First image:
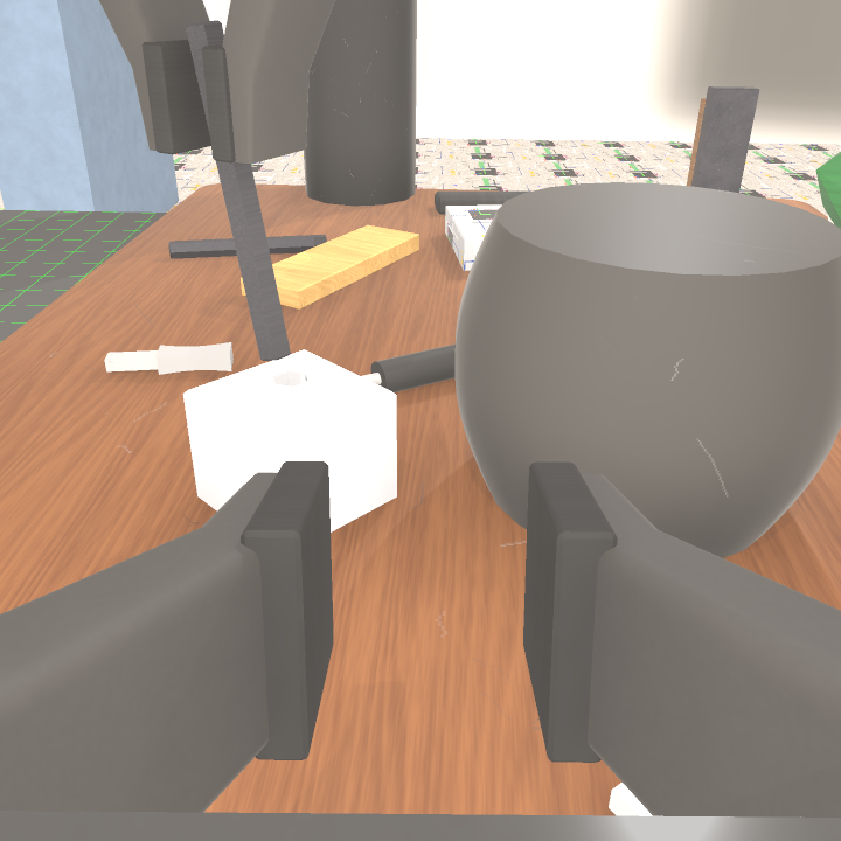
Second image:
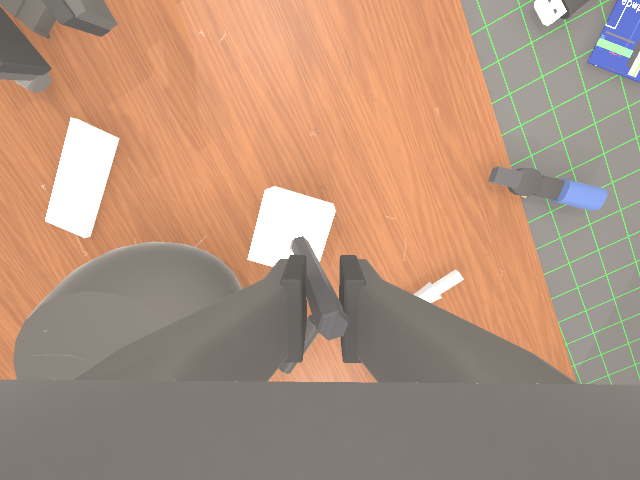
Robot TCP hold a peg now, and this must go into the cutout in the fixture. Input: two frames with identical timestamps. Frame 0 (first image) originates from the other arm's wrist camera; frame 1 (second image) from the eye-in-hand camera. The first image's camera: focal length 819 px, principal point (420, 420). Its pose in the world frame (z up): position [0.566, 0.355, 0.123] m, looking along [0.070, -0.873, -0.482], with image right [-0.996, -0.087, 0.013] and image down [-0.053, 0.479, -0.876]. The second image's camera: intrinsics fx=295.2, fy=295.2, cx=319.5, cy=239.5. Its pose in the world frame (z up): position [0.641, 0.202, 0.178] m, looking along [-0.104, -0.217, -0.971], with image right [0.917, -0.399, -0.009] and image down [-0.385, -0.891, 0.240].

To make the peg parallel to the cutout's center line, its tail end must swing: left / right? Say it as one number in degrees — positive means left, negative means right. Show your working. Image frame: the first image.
Leading end at (275, 356)
50 mm back along its center line: (229, 145)
If it were straight, that would be at (258, 146)
The difference has a component of 29.9 px left
At about 4.61 px/mm, that's 29.9 / 4.61 = 6.5 mm
Its tail end leans asin(6.5 / 50) = 7° that way, so its leading end points right
Answer: -7
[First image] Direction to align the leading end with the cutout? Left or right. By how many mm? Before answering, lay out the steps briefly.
Leading end at (275, 356), cutout at (290, 378)
Gap along the axis ≈ 7.0 mm
Pushed straight in, it lands at (277, 381)
Its miss has a component of 13.2 px left
Scale that way ≈ 4.01 px/mm
Offset = 13.2 / 4.01 = 3.3 mm
Answer: Right, 3.3 mm
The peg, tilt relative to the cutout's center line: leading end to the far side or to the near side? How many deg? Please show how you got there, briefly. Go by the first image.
If it were straight, the peg would be seen about 66° from end-on
It's seen about 74° from end-on
Its tail end leans 74 - 66 = 8° to the far side, so its leading end points to the near side
Answer: Near side, 8 deg
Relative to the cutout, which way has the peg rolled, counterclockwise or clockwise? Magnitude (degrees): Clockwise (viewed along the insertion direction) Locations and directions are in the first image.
0 deg
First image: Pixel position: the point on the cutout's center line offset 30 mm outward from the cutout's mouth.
(282, 263)
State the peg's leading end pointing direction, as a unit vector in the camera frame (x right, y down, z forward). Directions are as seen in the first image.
[0.14, 0.91, 0.38]
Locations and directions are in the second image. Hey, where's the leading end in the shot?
(300, 244)
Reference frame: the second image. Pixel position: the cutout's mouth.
(298, 246)
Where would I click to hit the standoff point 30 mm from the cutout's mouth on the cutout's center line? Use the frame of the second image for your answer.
(292, 265)
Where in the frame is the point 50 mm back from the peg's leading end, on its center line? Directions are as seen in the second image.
(317, 285)
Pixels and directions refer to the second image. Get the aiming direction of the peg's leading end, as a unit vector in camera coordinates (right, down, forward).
[-0.18, -0.26, 0.95]
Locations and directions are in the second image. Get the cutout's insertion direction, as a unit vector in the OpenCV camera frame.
[0.01, -0.24, 0.97]
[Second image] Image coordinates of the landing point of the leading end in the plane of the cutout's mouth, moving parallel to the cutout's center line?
(301, 240)
